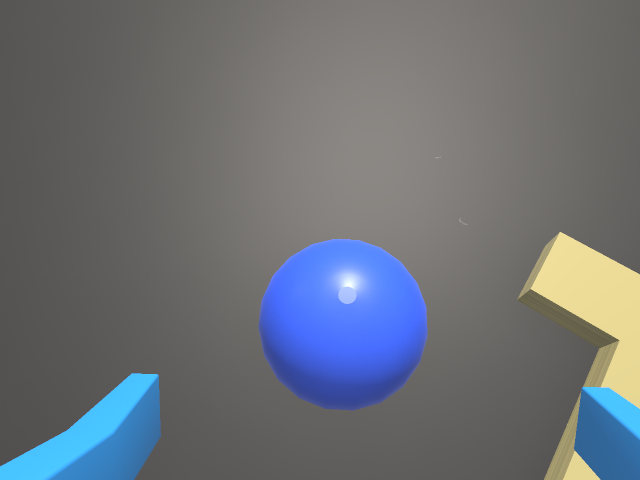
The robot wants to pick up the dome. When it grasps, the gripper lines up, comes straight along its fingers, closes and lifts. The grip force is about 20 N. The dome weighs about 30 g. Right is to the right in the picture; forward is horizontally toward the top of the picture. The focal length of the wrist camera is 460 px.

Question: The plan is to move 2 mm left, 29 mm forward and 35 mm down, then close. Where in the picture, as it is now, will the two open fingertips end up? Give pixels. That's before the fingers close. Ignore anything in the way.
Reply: (203, 318) and (488, 326)

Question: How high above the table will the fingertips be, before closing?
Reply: 19 mm

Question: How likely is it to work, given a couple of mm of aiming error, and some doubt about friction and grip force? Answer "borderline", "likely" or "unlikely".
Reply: unlikely

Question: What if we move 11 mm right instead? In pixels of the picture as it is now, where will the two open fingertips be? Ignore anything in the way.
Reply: (212, 408) and (631, 421)

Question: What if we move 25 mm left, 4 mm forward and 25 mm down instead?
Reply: (96, 398) and (427, 408)

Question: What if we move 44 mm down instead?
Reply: (206, 422) and (500, 431)

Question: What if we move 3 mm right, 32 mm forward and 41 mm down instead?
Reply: (225, 314) and (497, 322)
